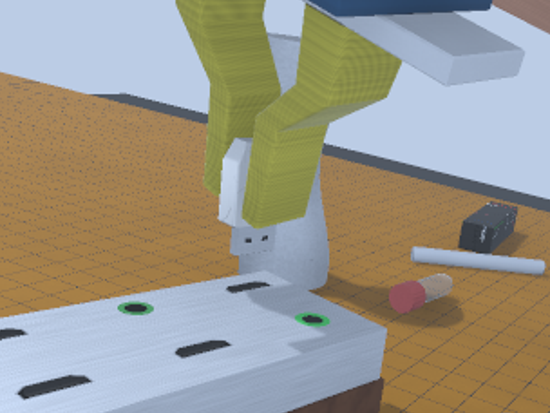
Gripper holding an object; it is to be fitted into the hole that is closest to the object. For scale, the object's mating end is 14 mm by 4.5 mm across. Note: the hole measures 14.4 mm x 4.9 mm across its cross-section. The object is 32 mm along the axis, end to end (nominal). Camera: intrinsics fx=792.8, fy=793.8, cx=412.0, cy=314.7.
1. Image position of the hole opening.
(247, 286)
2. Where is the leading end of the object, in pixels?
(250, 251)
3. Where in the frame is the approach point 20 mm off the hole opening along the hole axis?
(252, 221)
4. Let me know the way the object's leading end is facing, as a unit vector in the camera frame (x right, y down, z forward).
[-0.16, 0.92, 0.36]
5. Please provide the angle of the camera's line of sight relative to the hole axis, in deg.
70°
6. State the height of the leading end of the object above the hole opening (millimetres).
11.1 mm
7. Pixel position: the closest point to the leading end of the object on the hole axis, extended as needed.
(250, 251)
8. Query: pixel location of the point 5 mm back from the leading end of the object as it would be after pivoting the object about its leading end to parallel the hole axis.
(251, 234)
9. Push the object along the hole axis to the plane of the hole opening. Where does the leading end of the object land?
(247, 286)
